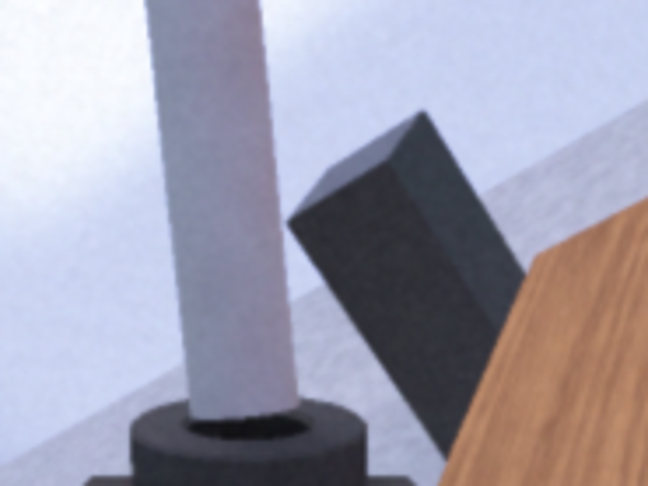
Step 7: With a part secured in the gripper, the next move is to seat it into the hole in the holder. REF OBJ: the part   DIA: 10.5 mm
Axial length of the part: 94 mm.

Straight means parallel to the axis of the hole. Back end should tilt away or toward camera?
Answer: toward
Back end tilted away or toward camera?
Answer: away
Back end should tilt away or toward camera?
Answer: toward
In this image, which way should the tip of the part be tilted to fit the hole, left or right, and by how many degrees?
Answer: Left, 5.4 degrees
